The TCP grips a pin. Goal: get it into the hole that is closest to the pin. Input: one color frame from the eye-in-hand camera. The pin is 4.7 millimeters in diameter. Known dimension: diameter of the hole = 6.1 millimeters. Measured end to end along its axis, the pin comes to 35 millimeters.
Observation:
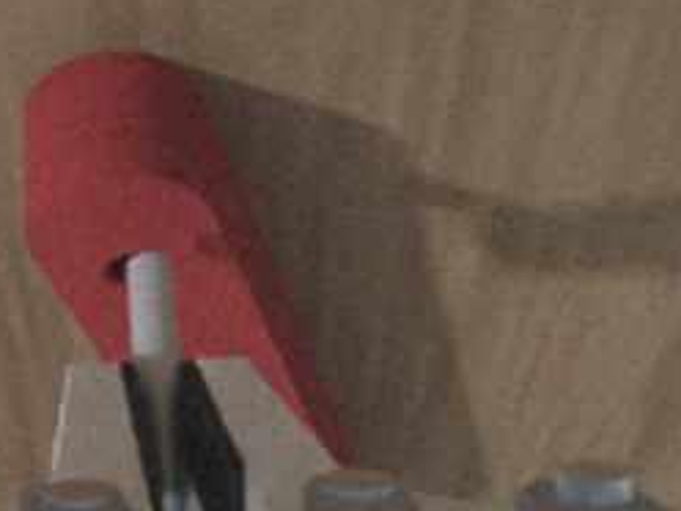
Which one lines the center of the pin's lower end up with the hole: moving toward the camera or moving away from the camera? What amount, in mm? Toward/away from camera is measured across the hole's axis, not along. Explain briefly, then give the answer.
Tip at (149, 265), hole at (133, 272)
Gap along the axis ≈ 5.2 mm
Pushed straight in, it lands at (146, 225)
Its miss has a component of 45.4 px toward the camera
Scale that way ≈ 5.22 px/mm
Offset = 45.4 / 5.22 = 8.7 mm
Answer: 8.7 mm away
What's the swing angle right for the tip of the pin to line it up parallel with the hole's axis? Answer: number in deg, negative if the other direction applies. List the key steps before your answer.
Tip at (149, 265)
20 mm back along its center line: (163, 434)
If it were straight, that would be at (163, 434)
The difference has a component of 0.0 px left
At about 10.29 px/mm, that's 0.0 / 10.29 = 0.0 mm
Its tail end leans asin(0.0 / 20) = 0° that way
Answer: 0
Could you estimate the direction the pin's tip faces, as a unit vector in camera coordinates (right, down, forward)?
[-0.03, -0.83, 0.55]
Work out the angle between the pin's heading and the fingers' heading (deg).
47
